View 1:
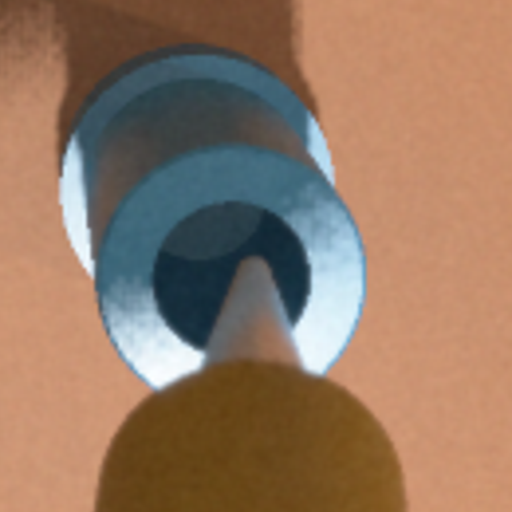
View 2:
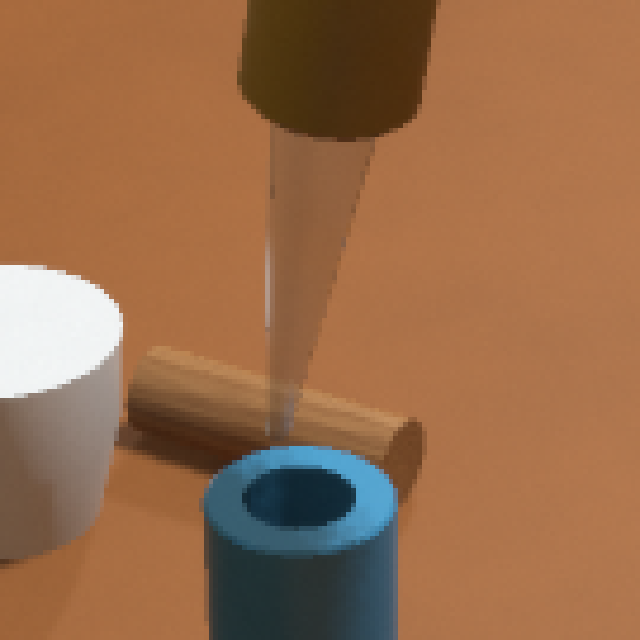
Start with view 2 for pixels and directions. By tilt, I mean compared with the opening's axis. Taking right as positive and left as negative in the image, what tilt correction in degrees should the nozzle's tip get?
8.2°
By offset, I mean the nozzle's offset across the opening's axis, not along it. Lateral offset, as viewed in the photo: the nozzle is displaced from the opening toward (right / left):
Left
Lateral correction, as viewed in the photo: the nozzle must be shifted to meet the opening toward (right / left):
Right
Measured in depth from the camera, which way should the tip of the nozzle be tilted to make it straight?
Toward the camera
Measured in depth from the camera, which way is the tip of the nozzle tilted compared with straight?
Away from the camera
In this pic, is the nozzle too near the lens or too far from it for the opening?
Too far
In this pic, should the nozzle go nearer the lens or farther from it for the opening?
Nearer
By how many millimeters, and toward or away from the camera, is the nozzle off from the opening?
0.8 mm away from the camera.
